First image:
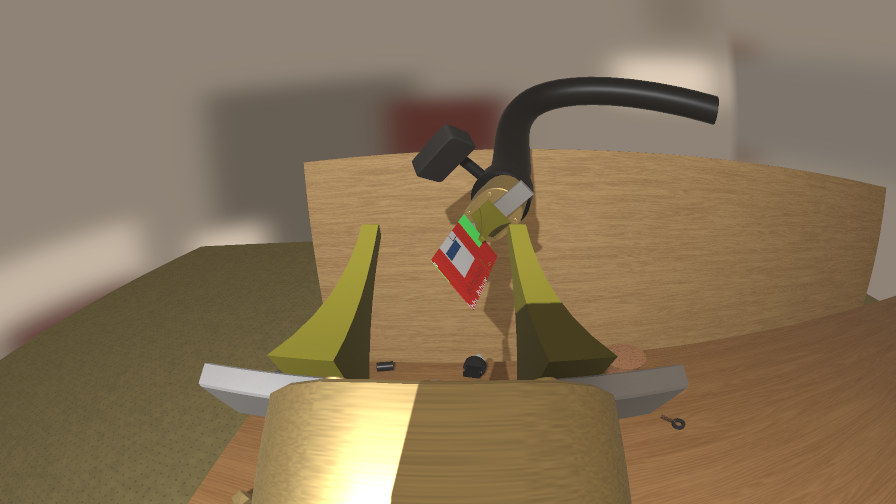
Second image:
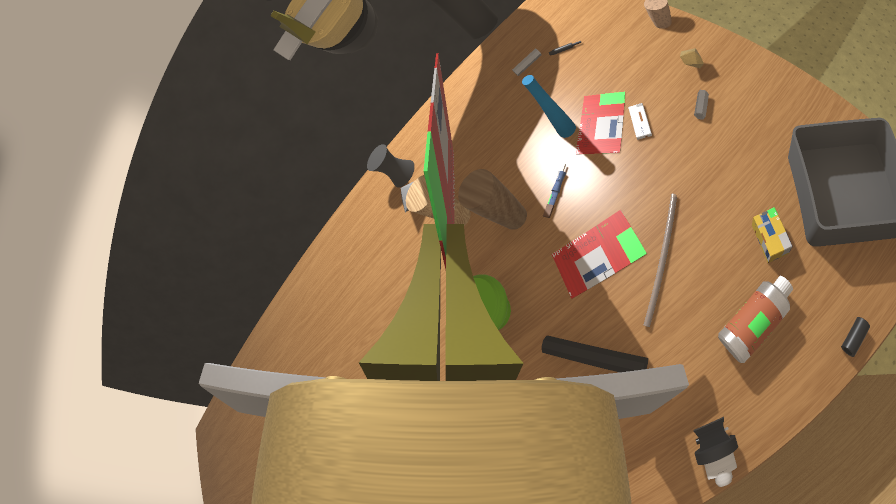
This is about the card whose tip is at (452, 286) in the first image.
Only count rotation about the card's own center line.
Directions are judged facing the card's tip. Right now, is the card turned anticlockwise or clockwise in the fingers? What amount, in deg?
clockwise, 8°
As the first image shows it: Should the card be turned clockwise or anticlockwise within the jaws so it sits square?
anticlockwise
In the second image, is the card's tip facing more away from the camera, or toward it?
away
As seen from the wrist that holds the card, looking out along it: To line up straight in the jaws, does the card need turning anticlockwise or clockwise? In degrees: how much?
clockwise, 8°
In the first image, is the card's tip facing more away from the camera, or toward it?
toward
